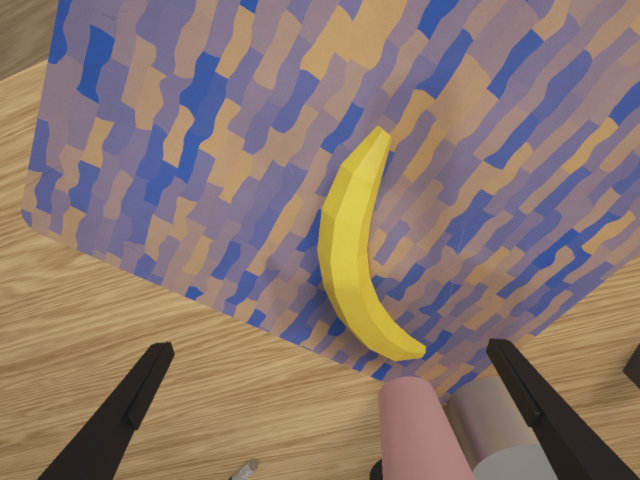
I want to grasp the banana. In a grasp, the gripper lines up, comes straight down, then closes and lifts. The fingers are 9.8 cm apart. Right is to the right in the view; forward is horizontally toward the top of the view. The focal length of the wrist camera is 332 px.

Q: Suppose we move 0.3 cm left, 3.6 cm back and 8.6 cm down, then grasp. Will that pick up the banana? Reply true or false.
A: true

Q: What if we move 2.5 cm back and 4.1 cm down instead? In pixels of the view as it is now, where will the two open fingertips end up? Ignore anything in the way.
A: [219, 319] and [434, 317]

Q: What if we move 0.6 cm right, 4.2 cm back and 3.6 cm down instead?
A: [234, 353] and [444, 351]
